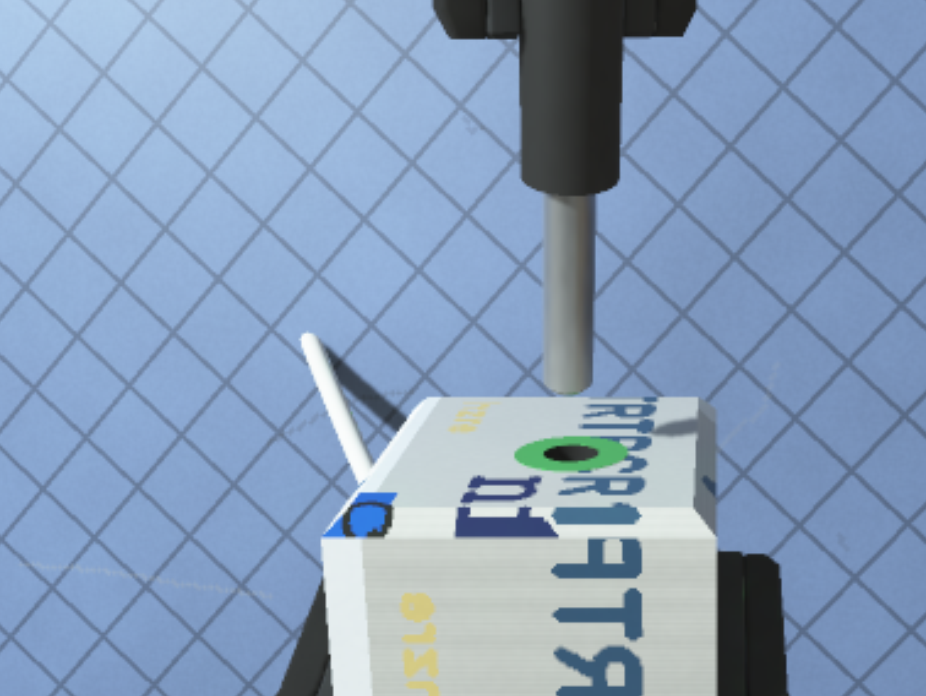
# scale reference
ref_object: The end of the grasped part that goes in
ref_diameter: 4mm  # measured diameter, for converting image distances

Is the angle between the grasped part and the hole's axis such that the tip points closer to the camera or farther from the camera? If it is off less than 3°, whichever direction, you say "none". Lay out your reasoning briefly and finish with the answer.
If it were straight, the grasped part would be seen about 75° from end-on
It's seen about 60° from end-on
Its rear end leans 75 - 60 = 15° closer to the camera, so its tip points farther from the camera
=> farther

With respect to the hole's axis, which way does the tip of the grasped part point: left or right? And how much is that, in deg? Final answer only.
left, 2°

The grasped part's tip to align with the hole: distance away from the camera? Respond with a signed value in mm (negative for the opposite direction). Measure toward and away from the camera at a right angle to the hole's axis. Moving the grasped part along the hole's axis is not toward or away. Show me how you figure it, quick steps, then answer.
Tip at (567,386), hole at (571,453)
Gap along the axis ≈ 5.3 mm
Pushed straight in, it lands at (569,449)
Its miss has a component of 4.1 px farther from the camera
Scale that way ≈ 3.73 px/mm
Offset = 4.1 / 3.73 = 1.1 mm
=> -1.1
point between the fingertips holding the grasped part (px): (567,37)
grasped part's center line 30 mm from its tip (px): (571,16)
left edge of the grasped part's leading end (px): (550,386)
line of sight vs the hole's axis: 72°
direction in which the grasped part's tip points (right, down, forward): [-0.06, 0.86, 0.51]
